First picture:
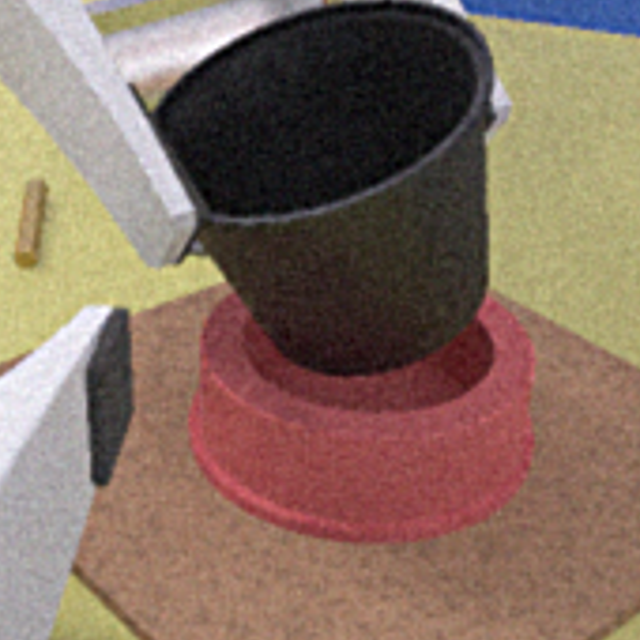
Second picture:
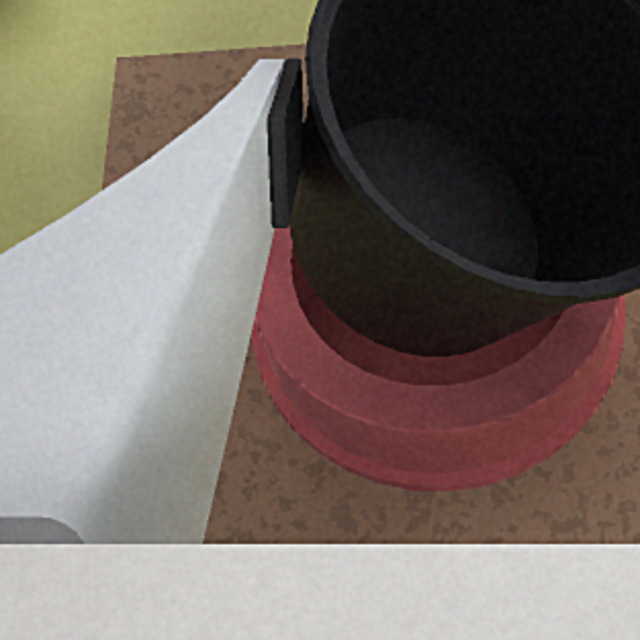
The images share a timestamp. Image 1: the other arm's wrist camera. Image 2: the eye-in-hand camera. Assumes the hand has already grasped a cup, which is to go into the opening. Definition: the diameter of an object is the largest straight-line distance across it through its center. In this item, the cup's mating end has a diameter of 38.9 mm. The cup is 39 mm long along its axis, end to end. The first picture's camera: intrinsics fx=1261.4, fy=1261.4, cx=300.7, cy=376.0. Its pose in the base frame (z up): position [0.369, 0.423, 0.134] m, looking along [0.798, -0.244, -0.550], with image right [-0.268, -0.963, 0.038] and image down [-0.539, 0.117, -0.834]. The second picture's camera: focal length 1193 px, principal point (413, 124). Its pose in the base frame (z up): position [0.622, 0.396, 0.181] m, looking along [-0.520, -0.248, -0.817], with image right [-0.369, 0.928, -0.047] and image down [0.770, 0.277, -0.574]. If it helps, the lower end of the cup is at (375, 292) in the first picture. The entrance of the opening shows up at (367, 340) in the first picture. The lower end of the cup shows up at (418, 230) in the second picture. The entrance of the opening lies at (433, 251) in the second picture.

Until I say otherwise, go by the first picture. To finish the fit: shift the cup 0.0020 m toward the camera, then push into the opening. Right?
No. Tilt the cup's top 17.7° right and 13.6° away from the camera, pivoting on its bottom. Then make that move, and guide it straight in.

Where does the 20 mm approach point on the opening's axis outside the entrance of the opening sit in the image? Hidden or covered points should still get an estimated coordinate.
(375, 234)

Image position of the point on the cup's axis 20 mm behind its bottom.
(344, 200)

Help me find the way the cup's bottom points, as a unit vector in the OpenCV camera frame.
[0.29, 0.67, 0.68]

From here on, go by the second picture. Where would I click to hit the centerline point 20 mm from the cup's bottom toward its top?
(469, 163)

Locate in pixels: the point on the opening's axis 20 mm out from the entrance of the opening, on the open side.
(428, 180)

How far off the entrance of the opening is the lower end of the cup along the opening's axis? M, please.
0.0083 m

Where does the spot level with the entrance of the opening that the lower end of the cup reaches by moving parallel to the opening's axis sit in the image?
(421, 257)

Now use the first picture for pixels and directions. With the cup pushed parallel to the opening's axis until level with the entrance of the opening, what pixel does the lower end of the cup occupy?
(372, 334)
